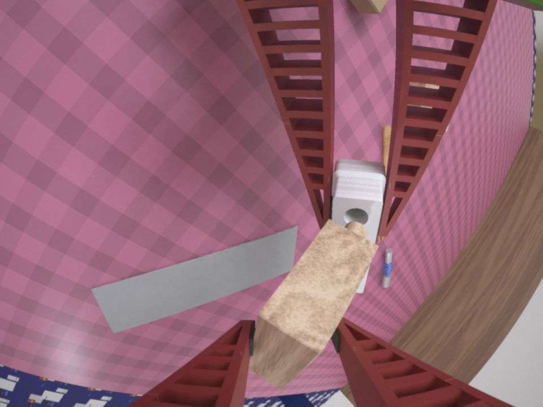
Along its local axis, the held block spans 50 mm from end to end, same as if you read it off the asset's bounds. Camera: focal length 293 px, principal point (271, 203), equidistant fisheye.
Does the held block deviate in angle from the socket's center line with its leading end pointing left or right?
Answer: right
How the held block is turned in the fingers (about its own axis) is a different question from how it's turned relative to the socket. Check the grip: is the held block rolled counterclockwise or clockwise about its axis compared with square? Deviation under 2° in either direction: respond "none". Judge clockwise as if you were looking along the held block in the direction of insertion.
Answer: clockwise
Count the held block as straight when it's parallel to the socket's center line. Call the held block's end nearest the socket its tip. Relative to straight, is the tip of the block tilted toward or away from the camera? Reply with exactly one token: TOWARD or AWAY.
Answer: AWAY
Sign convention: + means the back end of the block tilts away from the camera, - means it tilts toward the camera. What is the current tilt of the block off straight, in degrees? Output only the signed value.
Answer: -2.5
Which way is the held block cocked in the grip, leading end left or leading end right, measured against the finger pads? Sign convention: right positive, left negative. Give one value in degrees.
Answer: 33.6
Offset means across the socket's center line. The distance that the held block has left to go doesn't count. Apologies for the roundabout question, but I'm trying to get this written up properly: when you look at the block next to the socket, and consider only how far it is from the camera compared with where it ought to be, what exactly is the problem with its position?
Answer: It's too far from the camera
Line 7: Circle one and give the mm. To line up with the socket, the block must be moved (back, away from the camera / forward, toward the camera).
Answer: Forward, toward the camera, 1 mm
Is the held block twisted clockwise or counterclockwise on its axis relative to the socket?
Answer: clockwise
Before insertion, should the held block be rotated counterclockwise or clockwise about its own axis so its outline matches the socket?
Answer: counterclockwise
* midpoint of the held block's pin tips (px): (340, 261)
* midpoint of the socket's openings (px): (351, 253)
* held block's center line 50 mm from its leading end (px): (273, 362)
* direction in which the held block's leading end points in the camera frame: [0.55, -0.56, 0.62]
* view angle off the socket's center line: 50.3°
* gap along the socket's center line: 4 mm
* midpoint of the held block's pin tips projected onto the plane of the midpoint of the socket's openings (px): (341, 254)
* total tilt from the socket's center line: 17.9°
